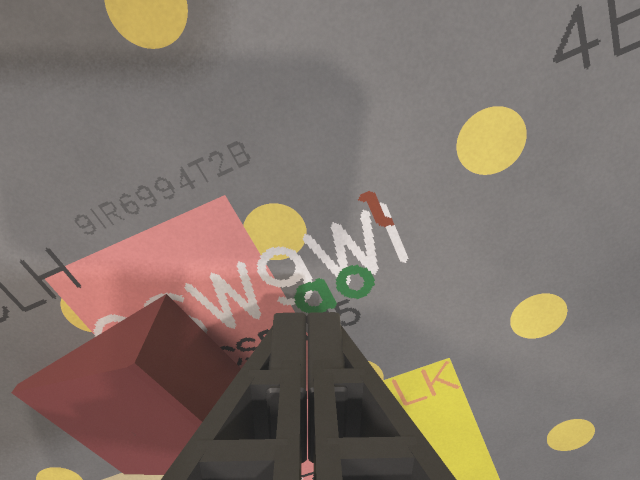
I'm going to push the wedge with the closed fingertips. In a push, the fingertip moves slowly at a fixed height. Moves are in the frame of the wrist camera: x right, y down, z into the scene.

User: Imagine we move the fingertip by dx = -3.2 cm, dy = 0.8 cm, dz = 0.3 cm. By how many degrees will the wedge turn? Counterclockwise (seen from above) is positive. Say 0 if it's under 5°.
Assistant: 17

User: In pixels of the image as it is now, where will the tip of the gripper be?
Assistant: (160, 378)

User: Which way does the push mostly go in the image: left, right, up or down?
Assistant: left

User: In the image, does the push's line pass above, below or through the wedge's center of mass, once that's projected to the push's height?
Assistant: Above it

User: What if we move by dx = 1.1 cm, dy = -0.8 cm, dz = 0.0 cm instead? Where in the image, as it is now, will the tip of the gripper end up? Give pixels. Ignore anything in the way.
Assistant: (357, 311)

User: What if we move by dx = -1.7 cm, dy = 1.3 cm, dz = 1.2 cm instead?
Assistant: (238, 390)
